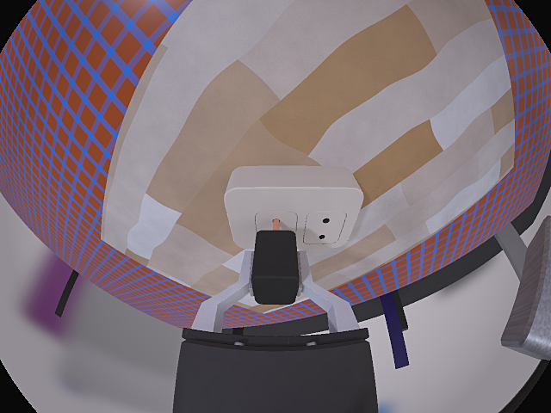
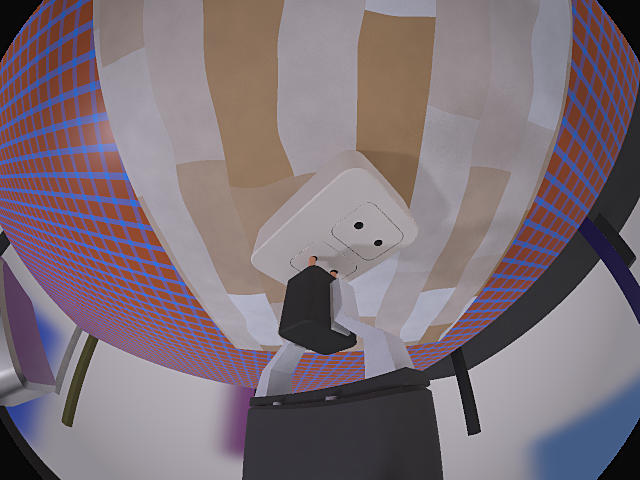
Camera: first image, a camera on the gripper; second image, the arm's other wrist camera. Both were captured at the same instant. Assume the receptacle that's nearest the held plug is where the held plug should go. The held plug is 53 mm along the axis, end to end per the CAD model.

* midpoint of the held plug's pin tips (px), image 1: (276, 229)
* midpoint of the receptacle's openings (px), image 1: (276, 229)
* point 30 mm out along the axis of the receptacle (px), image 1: (276, 263)
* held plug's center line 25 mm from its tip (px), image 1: (275, 256)
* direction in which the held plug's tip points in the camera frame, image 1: [0.01, -0.62, 0.79]
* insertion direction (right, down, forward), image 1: [0.00, -0.66, 0.75]
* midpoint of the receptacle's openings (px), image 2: (324, 265)
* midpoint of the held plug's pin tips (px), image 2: (323, 266)
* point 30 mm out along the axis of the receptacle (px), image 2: (324, 304)
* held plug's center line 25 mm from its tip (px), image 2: (321, 297)
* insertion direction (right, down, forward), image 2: [0.00, -0.66, 0.75]
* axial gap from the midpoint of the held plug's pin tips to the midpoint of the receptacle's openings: 0.08 cm
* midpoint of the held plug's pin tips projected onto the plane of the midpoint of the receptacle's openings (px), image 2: (323, 265)
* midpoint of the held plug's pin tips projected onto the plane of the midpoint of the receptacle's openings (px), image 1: (276, 229)
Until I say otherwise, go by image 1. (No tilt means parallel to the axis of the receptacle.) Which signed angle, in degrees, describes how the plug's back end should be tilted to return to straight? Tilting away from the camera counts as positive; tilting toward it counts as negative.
+4°
